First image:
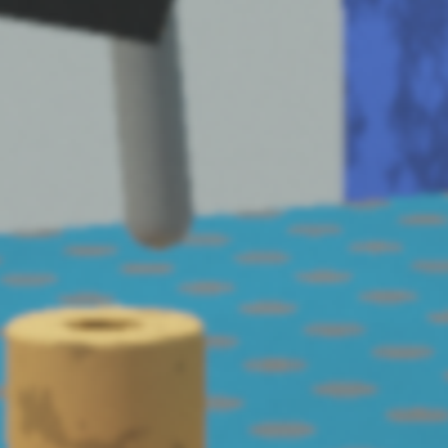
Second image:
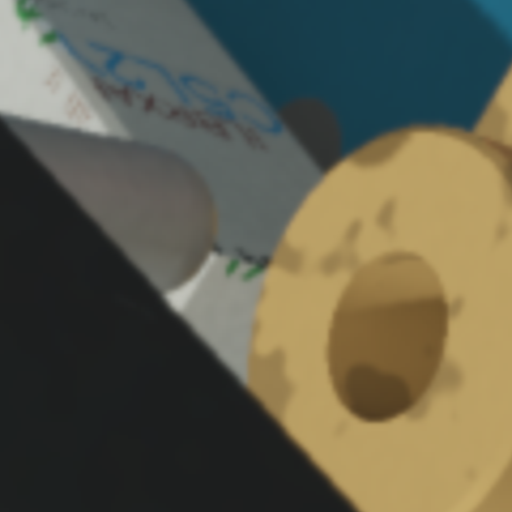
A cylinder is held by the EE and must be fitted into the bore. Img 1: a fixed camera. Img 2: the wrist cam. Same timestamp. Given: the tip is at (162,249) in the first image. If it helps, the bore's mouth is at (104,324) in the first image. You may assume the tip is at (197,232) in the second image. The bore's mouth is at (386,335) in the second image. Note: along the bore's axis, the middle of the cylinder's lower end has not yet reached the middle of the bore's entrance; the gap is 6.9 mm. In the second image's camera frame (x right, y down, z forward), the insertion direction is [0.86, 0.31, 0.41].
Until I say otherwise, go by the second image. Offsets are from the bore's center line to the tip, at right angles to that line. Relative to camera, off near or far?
Far
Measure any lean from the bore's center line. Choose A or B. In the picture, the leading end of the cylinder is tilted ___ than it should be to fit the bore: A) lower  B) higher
B
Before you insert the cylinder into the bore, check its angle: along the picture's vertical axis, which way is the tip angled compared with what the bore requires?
Up
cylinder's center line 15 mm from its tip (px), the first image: (148,85)
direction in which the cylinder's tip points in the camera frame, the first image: [0.09, 1.00, 0.05]
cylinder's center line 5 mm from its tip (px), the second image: (104,213)
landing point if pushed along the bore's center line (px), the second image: (322,272)
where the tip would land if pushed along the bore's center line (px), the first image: (163,323)
